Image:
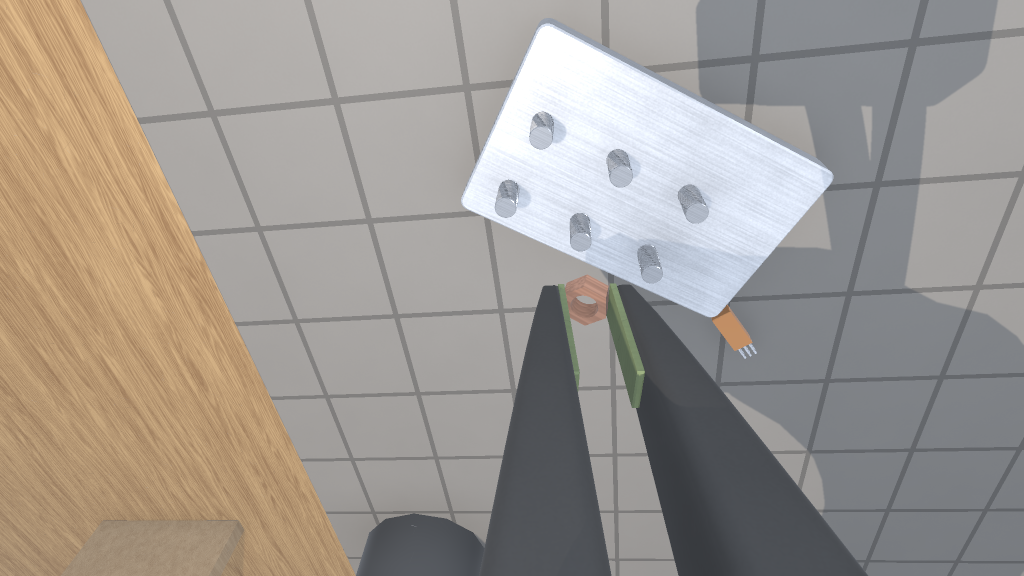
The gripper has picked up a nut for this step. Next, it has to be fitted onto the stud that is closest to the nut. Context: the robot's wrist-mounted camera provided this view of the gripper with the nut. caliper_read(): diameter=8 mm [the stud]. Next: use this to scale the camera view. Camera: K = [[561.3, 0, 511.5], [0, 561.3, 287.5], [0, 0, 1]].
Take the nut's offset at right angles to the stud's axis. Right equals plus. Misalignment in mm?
1.3 mm
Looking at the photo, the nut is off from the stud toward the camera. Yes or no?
Yes
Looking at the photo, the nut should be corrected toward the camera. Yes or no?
No
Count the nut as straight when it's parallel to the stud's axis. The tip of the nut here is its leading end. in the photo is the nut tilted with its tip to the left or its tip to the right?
right
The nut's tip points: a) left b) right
b
